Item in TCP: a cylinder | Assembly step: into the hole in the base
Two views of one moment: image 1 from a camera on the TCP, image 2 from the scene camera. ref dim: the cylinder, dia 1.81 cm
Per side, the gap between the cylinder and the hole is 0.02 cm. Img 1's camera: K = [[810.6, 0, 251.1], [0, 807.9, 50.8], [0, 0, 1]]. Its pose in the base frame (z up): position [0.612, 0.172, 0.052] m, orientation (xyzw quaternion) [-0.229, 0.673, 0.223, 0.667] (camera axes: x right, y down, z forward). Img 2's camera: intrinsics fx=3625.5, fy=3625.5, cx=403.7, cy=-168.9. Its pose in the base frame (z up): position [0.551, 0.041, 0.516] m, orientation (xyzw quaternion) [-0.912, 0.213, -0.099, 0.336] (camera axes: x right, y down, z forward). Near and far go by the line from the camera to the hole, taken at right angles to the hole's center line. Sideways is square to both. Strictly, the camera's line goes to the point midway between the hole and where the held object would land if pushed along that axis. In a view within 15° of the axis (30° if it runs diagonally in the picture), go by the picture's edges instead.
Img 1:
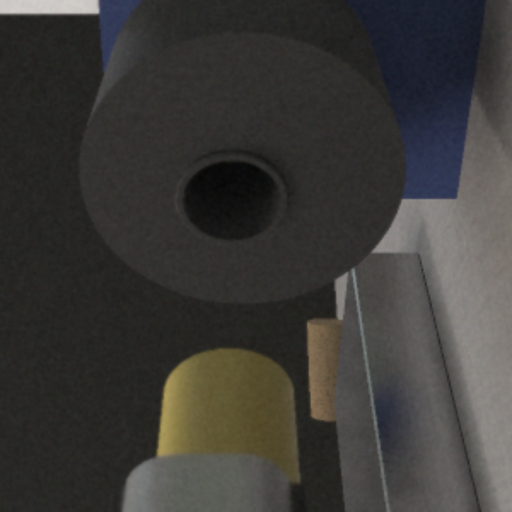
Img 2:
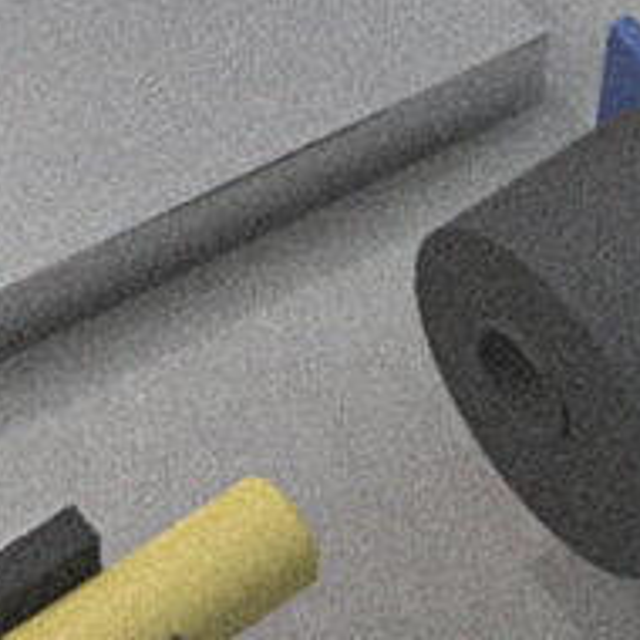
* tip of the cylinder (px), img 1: (229, 388)
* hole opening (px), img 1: (232, 201)
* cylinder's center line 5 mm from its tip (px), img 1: (228, 418)
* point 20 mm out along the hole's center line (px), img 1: (230, 275)
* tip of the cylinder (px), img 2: (287, 525)
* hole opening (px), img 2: (516, 383)
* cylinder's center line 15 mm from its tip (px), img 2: (204, 581)
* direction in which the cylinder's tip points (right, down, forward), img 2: [0.78, -0.45, 0.43]
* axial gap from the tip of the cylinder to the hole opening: 41.8 mm
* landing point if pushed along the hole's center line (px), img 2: (511, 378)
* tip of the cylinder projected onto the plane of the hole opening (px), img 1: (233, 207)
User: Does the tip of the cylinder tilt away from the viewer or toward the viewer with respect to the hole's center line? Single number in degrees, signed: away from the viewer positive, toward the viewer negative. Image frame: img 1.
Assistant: 0
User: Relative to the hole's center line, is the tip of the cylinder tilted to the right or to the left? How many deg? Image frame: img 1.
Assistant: 0 deg
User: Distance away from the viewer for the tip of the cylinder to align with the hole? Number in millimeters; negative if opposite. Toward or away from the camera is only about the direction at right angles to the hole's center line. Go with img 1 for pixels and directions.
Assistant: -1.3
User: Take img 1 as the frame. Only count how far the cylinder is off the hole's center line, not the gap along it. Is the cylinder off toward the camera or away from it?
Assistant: away
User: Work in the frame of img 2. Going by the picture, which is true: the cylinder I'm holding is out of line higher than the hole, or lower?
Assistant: higher
